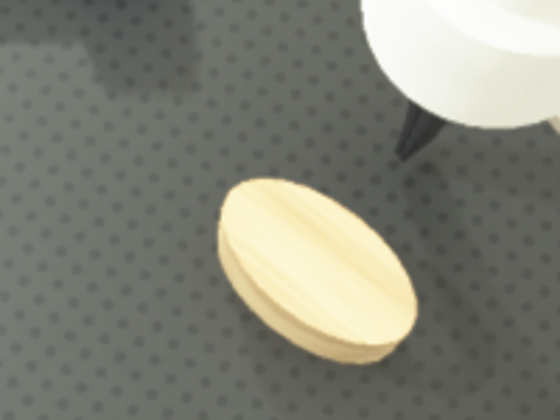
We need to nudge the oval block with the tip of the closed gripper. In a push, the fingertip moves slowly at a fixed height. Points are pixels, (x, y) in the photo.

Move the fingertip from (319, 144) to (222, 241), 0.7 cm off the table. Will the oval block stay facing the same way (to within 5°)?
No.
